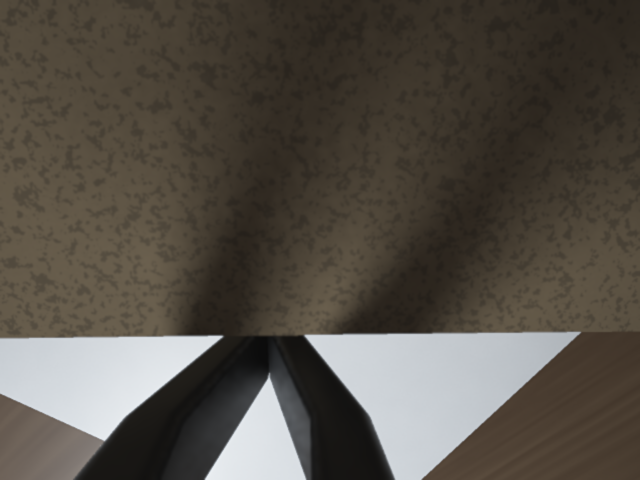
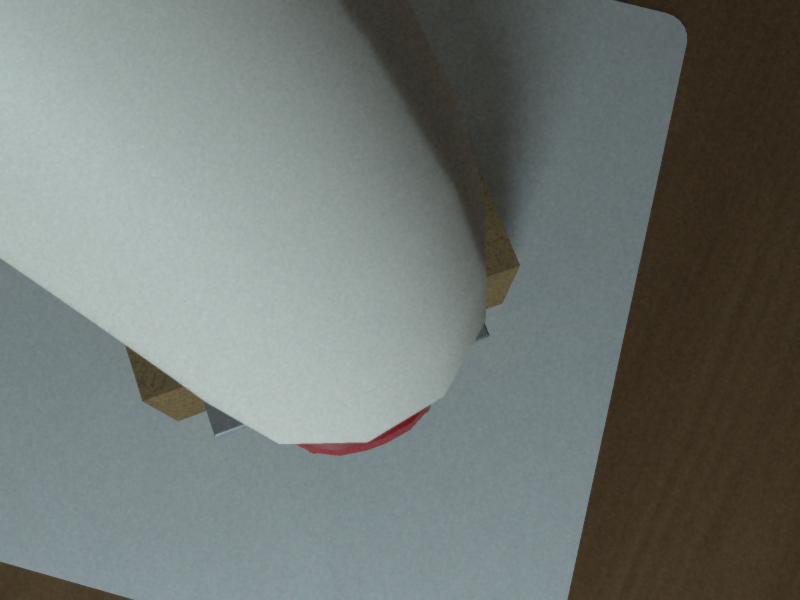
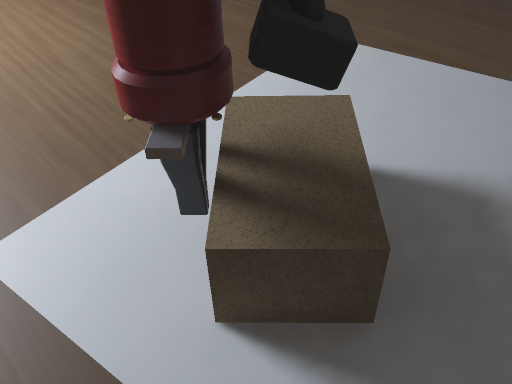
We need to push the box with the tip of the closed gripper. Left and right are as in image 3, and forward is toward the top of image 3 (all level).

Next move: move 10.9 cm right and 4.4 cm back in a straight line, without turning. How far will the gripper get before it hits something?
About 0.9 cm
